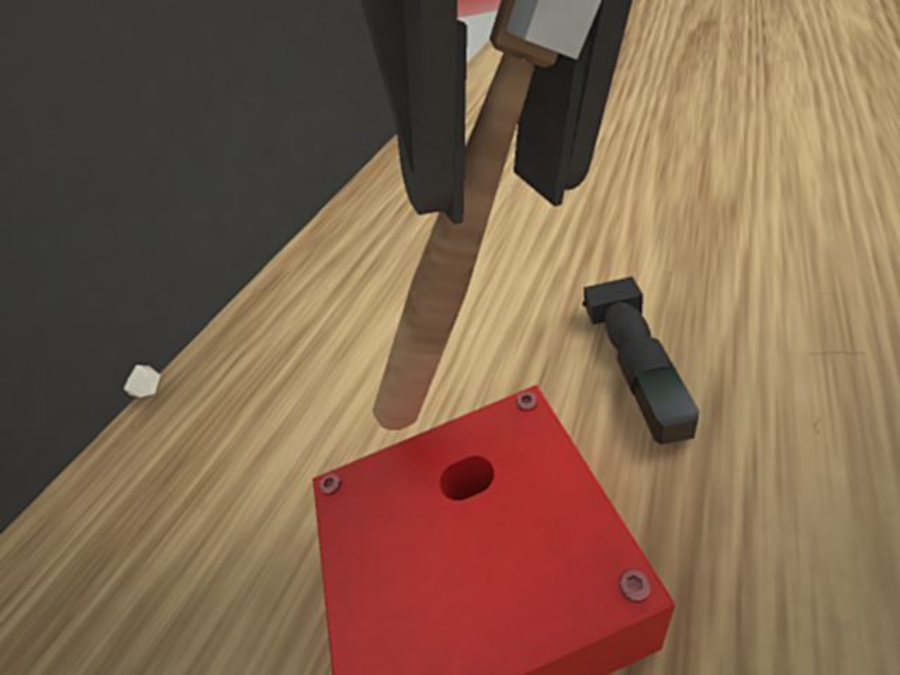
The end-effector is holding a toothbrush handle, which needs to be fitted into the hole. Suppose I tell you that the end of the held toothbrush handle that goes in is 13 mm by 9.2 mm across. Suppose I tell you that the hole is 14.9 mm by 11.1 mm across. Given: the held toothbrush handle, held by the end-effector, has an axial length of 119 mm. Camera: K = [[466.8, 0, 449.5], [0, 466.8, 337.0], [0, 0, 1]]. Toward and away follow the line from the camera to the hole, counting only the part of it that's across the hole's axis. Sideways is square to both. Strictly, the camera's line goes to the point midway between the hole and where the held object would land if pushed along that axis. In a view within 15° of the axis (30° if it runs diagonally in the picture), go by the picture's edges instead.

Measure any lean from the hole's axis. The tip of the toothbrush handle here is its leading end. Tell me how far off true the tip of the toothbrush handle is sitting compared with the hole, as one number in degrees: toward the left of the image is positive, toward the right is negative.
32°
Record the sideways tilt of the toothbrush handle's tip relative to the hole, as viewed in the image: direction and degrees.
Left, 32°
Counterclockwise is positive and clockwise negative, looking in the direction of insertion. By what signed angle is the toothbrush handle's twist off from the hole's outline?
-5°
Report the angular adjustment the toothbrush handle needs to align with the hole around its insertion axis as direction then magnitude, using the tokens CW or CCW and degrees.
CCW 5
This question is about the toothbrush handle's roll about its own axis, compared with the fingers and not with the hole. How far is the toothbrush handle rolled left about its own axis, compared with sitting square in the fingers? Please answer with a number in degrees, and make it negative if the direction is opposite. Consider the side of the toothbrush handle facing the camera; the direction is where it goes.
8
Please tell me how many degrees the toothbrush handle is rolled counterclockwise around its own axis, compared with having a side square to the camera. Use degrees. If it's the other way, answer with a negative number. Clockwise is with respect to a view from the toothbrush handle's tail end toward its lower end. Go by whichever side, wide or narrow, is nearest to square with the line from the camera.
22
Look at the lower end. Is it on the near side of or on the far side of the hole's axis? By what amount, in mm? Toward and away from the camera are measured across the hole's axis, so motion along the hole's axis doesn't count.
22.5 mm to the far side
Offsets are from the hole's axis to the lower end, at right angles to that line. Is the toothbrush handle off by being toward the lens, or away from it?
Away from the lens, 22.5 mm.
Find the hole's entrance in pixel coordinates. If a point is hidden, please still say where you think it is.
[466, 477]
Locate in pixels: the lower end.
[392, 422]
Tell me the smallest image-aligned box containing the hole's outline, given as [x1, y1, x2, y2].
[439, 455, 494, 500]
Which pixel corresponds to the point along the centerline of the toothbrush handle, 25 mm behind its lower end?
[415, 356]
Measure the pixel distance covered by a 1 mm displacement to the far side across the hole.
3.4
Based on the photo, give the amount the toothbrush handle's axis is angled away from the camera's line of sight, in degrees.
43
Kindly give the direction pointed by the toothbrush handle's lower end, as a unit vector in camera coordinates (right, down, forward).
[-0.30, 0.77, 0.57]
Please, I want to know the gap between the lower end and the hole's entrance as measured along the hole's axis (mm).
6.9
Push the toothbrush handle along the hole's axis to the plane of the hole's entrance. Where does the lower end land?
[399, 435]
